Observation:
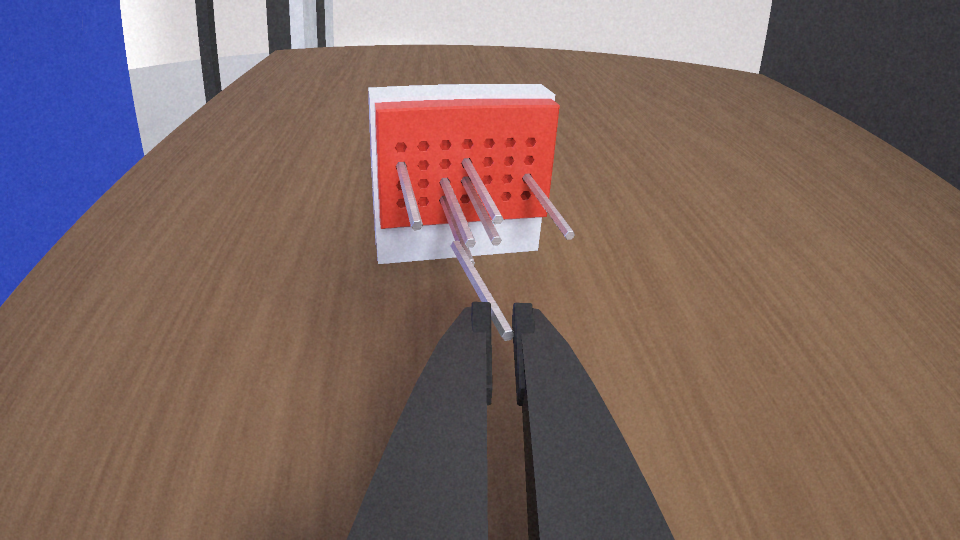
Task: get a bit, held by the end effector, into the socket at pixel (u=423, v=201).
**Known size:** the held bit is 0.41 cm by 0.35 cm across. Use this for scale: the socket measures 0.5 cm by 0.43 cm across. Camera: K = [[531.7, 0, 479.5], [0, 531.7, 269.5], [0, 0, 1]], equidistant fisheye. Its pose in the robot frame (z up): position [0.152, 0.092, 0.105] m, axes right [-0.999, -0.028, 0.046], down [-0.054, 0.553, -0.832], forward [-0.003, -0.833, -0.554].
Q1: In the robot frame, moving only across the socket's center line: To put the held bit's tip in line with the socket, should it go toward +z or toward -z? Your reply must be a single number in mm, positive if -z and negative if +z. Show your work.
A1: Move to the right ≈ -6.4 mm, along [-0.92, -0.24, 0.29]
Move away from the viewer ≈ 1.3 mm, along [-0.28, -0.07, -0.96]
z: -6.4 × 0.29 + 1.3 × -0.96 = -3.1 mm
Answer: +3.1
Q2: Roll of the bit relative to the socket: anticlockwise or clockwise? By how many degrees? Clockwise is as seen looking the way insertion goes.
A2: Can't tell exactly from this view: somewhere between 19° clockwise and 10° anticlockwise. I'd look again from closer, or from another side.
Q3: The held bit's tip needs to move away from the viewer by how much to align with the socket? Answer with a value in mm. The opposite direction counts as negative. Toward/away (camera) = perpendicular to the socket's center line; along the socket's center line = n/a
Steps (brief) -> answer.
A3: Tip at (455, 244), socket at (423, 201)
Gap along the axis ≈ 42.3 mm
Pushed straight in, it lands at (436, 194)
Its miss has a component of 2.7 px toward the viewer
Scale that way ≈ 2.07 px/mm
Offset = 2.7 / 2.07 = 1.3 mm
Answer: +1.3
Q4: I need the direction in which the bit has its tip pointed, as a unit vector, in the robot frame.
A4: [0.32, -0.94, -0.06]
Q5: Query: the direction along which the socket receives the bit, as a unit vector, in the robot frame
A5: [0.26, -0.97, 0.00]
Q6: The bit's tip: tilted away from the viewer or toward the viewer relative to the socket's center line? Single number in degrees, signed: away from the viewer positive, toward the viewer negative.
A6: +2
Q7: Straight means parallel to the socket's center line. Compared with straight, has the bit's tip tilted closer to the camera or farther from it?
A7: Farther from the camera.
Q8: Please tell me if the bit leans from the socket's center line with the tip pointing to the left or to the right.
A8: Left
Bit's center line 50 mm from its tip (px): (501, 324)
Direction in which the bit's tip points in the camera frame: [-0.30, -0.49, 0.82]
